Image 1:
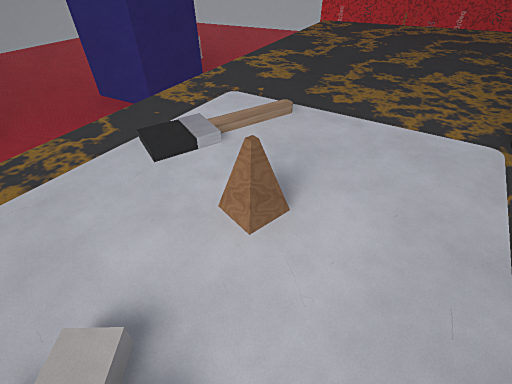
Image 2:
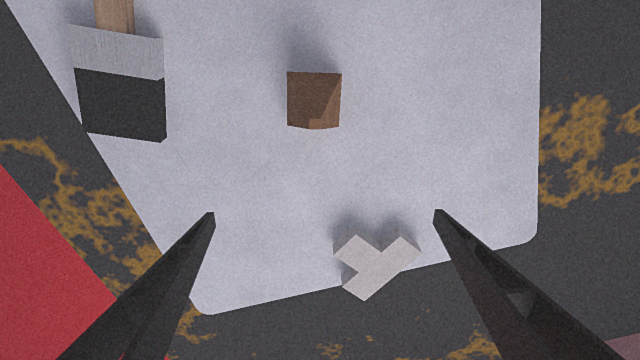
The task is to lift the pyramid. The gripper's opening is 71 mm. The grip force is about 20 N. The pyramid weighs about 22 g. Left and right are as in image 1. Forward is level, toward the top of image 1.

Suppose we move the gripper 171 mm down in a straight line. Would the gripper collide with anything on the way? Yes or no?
Yes
